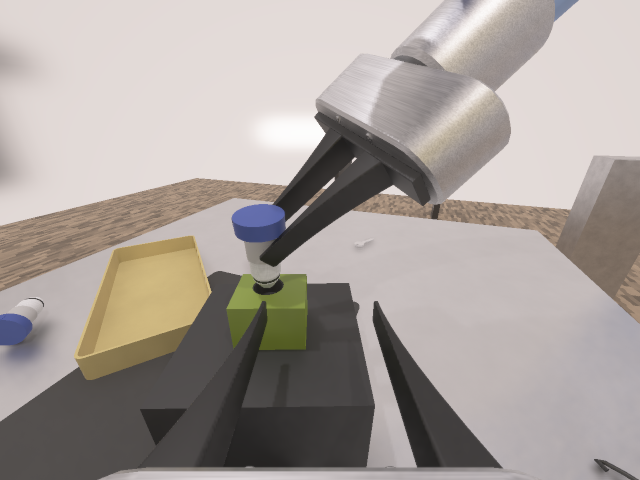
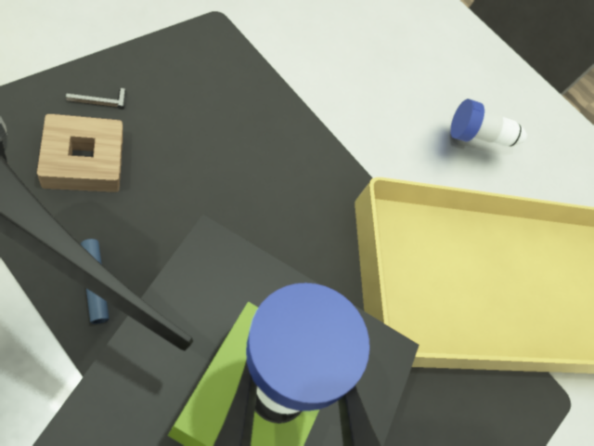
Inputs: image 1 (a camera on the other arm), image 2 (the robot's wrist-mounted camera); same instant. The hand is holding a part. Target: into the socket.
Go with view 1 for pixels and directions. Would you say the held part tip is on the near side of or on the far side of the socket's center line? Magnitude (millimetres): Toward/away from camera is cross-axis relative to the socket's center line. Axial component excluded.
0.4 mm to the far side
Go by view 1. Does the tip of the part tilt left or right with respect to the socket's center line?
Right
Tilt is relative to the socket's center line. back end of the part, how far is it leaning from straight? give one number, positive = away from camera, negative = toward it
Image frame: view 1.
-7°
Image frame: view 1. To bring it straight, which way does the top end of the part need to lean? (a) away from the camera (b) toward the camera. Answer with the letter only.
a
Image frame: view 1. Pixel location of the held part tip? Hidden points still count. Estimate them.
(267, 283)
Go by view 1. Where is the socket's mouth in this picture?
(268, 285)
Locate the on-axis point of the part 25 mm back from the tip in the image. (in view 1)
(264, 257)
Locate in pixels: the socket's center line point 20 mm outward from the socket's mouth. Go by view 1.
(266, 262)
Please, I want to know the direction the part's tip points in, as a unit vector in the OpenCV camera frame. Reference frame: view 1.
[0.00, 0.85, 0.53]
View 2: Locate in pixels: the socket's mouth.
(278, 390)
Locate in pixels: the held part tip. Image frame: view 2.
(280, 389)
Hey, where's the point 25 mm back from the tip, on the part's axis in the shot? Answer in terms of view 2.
(291, 371)
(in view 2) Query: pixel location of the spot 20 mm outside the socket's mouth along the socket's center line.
(293, 380)
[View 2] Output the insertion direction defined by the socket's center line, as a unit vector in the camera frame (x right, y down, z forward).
[-0.28, 0.45, 0.85]
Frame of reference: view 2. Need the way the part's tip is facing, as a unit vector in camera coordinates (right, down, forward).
[-0.16, 0.51, 0.84]
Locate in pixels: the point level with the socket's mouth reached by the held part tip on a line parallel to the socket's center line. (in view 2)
(279, 390)
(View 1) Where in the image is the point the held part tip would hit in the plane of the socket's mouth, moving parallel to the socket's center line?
(268, 285)
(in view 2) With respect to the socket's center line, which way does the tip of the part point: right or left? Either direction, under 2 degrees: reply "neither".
Right
